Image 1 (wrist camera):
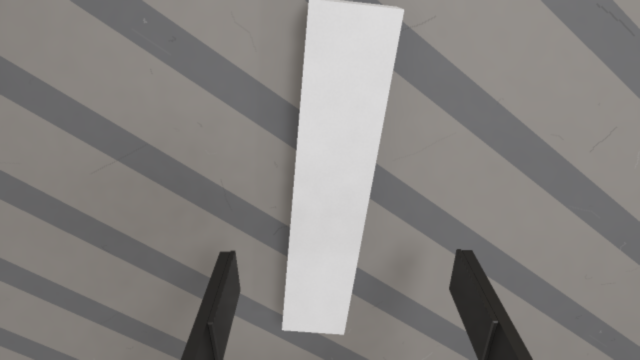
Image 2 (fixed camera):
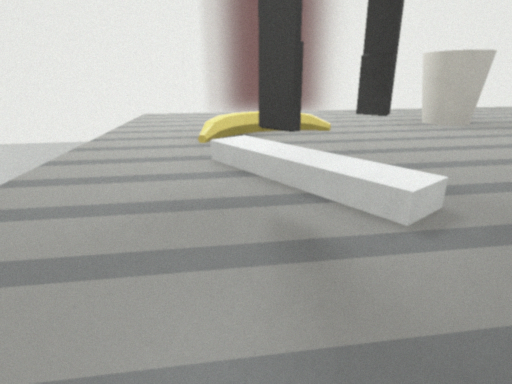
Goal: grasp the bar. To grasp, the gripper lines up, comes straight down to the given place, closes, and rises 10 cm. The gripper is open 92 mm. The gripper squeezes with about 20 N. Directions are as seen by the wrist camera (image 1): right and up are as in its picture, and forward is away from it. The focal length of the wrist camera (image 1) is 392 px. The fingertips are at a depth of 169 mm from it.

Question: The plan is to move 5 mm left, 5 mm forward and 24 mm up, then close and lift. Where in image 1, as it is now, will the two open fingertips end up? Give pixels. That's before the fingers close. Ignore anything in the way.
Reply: (228, 214) and (436, 213)

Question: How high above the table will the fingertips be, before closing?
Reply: 23 mm

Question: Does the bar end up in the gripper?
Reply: No.
